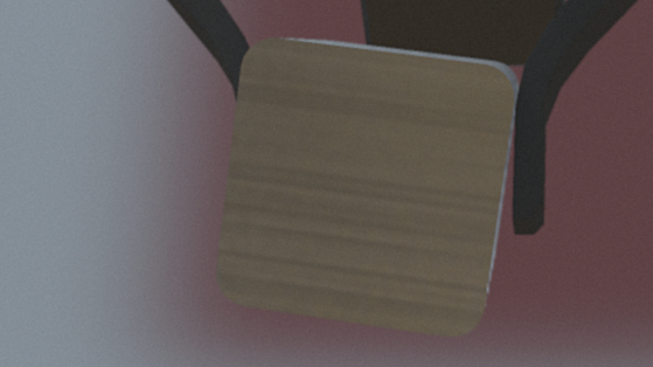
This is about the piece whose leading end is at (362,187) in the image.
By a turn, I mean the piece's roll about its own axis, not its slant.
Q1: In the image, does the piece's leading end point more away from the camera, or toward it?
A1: toward
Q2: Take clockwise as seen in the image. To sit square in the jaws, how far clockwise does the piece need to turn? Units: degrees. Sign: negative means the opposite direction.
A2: -9
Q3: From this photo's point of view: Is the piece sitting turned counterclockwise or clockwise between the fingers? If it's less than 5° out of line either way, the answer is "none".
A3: clockwise
